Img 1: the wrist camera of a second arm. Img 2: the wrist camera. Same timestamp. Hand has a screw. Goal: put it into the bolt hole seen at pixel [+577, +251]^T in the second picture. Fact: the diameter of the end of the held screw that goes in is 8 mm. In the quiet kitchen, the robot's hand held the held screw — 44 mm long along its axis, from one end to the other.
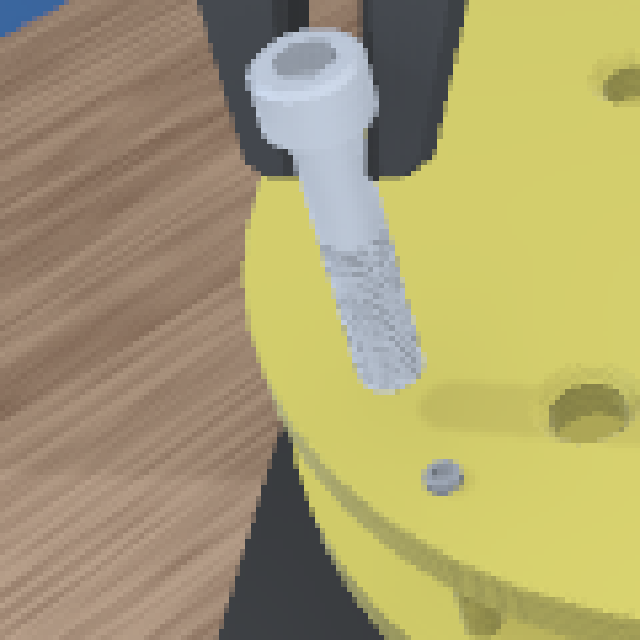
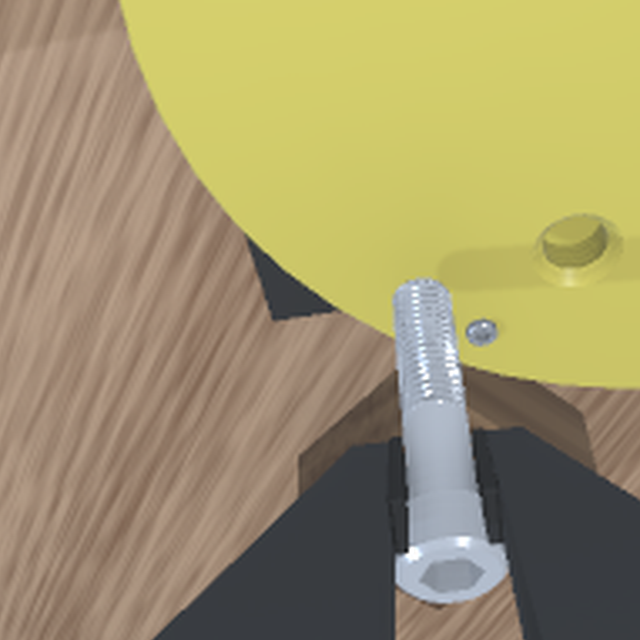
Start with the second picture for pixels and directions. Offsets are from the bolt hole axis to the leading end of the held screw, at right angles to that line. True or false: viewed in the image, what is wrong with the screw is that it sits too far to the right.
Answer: False
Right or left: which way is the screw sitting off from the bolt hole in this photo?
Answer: left
